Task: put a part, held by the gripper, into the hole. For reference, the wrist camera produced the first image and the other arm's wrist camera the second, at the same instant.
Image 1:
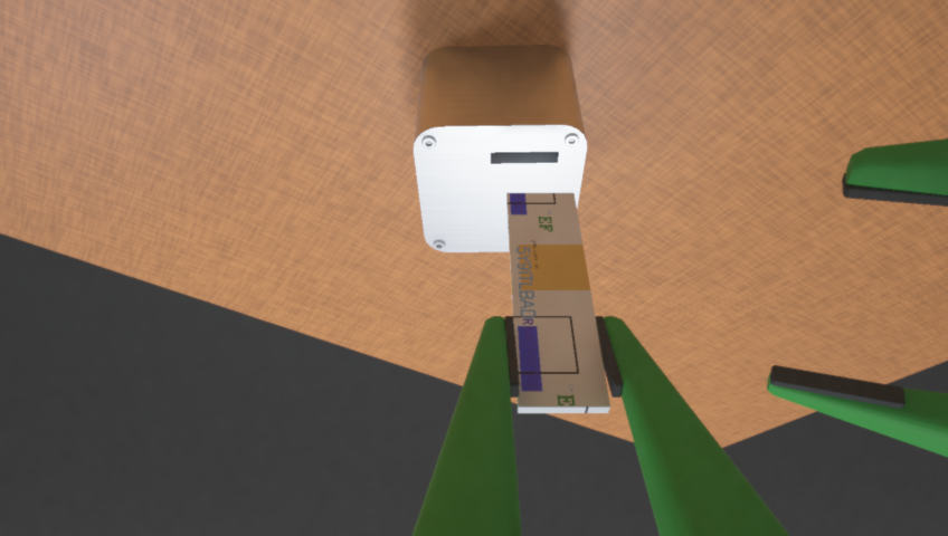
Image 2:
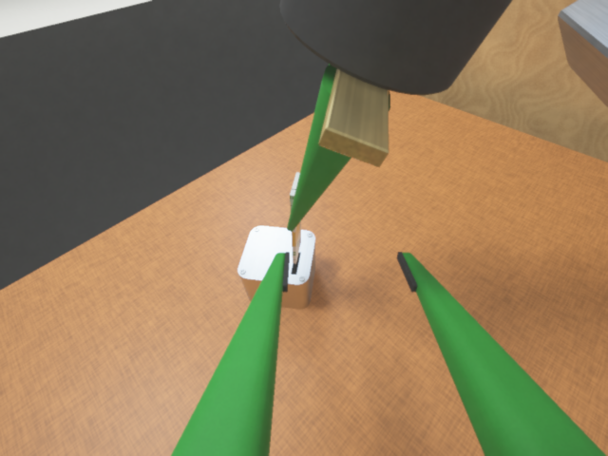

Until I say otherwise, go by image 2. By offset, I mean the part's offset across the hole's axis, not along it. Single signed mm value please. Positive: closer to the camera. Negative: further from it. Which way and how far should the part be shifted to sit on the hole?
-4.2
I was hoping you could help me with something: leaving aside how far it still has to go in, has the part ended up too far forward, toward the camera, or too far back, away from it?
forward
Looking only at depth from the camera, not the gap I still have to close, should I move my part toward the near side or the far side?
Toward the far side.
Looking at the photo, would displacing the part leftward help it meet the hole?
Yes
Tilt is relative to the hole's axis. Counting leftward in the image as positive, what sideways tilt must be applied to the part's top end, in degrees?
2°
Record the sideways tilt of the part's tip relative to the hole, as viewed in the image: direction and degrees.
Left, 2°
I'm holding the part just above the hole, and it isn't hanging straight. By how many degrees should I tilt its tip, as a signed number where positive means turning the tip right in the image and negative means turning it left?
2°
